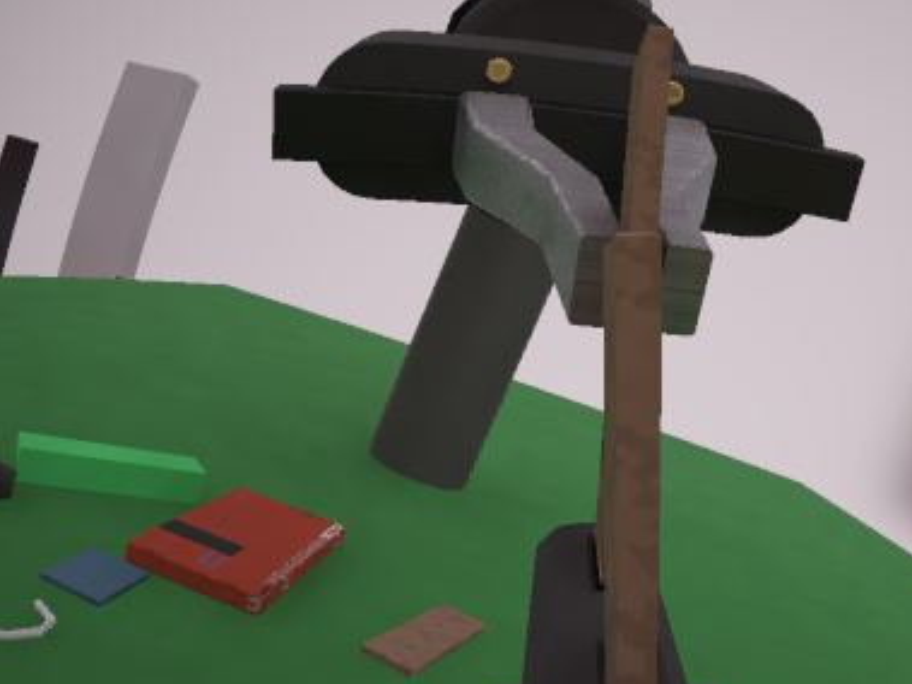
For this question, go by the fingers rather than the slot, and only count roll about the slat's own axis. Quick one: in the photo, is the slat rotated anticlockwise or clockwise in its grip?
It's rotated clockwise in its grip.
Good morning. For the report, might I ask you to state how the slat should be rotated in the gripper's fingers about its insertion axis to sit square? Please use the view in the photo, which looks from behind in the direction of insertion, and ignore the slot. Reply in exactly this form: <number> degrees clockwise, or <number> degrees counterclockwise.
8 degrees counterclockwise
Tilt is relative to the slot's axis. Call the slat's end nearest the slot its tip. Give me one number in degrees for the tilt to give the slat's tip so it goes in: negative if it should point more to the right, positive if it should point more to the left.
-5°
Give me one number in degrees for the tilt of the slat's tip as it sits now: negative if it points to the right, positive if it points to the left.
+5°
